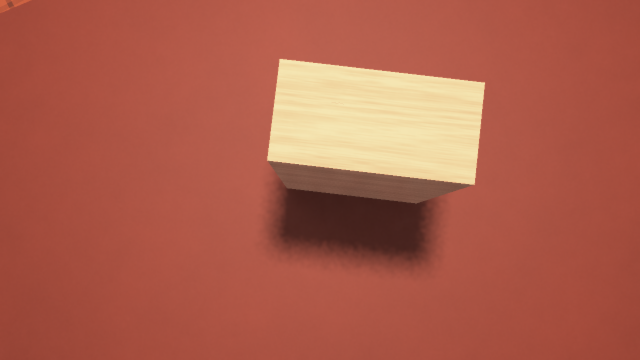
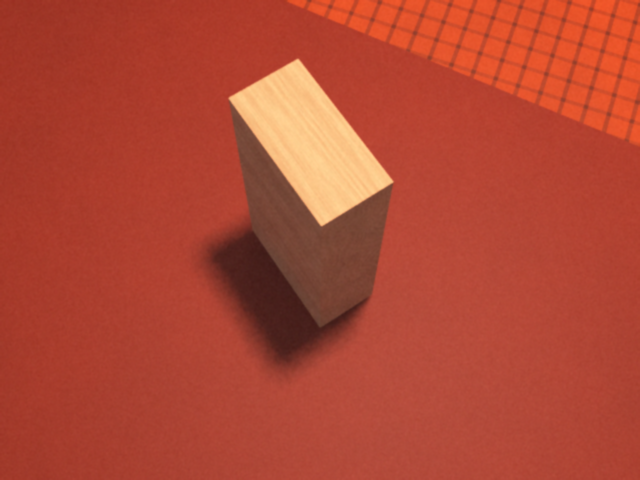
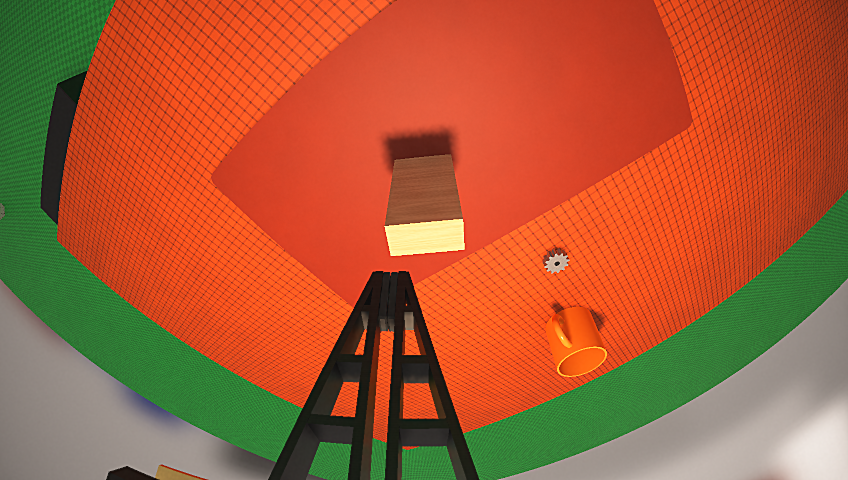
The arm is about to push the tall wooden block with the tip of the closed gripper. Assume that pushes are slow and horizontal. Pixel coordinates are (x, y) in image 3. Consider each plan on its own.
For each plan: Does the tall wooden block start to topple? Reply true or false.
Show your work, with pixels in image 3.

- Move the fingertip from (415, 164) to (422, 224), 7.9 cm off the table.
Center of mass: (424, 198)
The push is 7.9 cm up, and the edge of the base is 1.5 cm past the center of mass.
Tipping takes table friction over about 0.2, and most tables have more.
Answer: true

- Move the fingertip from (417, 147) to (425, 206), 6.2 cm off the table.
Center of mass: (424, 198)
The push is 6.2 cm up, and the edge of the base is 1.5 cm past the center of mass.
Tipping takes table friction over about 0.2, and most tables have more.
Answer: true
